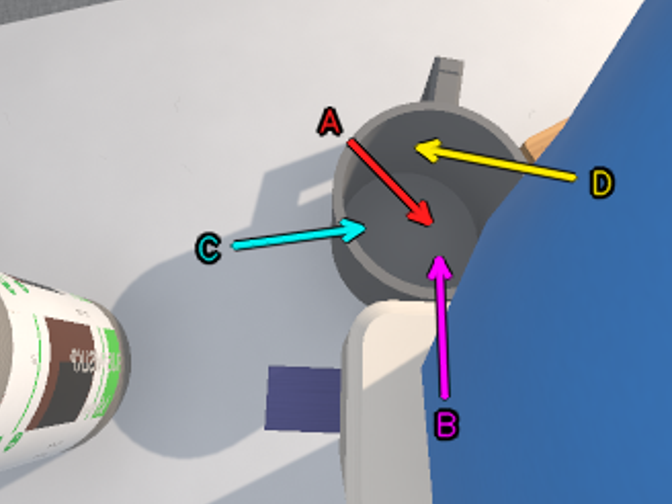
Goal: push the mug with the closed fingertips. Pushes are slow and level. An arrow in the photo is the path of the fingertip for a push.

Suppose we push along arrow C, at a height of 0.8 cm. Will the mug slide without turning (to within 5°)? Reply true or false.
true
